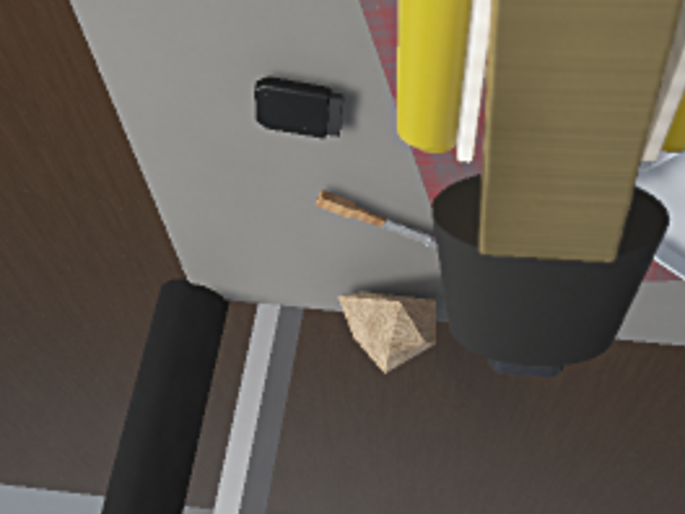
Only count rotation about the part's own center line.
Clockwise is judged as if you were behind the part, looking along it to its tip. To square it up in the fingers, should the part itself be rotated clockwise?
no
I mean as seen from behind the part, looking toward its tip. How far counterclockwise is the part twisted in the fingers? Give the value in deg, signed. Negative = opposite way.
-8
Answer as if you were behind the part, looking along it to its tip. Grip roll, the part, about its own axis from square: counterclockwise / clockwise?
clockwise
